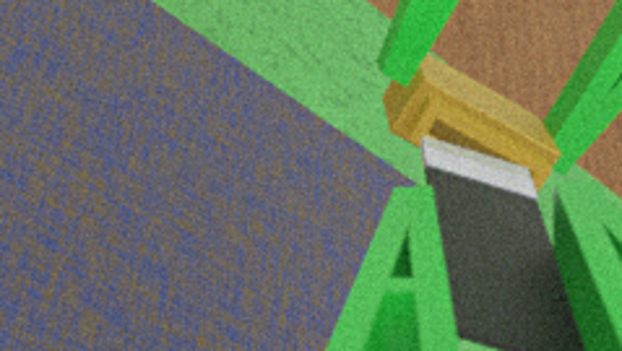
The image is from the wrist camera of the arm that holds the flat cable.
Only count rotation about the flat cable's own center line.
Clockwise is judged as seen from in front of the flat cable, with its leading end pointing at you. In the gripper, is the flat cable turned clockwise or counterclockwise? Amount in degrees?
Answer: Counterclockwise, 20°
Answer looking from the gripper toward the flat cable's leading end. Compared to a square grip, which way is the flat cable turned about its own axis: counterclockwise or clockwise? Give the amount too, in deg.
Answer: Clockwise, 20°
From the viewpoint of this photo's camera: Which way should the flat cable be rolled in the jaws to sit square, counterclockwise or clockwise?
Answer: Counterclockwise
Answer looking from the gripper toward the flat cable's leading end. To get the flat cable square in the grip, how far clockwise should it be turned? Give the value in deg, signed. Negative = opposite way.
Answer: -20
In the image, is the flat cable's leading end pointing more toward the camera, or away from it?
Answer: Away
